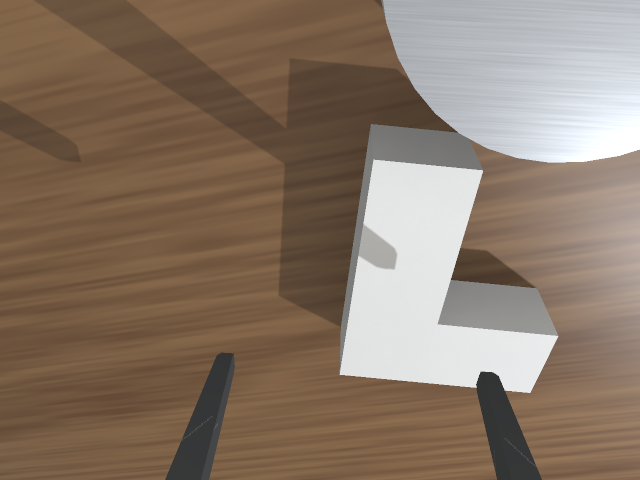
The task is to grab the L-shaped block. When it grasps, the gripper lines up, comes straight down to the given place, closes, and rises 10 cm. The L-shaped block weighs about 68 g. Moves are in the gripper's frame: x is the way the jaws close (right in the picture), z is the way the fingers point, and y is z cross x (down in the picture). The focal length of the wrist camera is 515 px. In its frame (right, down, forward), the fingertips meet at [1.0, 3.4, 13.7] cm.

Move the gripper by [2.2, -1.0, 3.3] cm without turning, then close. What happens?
It's held firmly, and lifts cleanly.

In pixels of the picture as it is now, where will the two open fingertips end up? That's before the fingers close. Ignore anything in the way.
[324, 261] and [536, 276]

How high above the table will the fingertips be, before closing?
1.5 cm

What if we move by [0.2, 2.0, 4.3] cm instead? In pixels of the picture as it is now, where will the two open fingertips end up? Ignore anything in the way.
[265, 307] and [447, 320]

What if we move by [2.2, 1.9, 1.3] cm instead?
[315, 372] and [527, 388]

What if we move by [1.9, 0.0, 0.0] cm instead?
[306, 365] and [551, 383]

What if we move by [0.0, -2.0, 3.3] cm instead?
[251, 228] and [471, 243]

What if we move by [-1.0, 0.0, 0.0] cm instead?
[196, 357] and [439, 375]

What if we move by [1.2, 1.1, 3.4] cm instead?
[289, 306] and [485, 319]

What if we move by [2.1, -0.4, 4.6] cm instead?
[320, 250] and [516, 264]
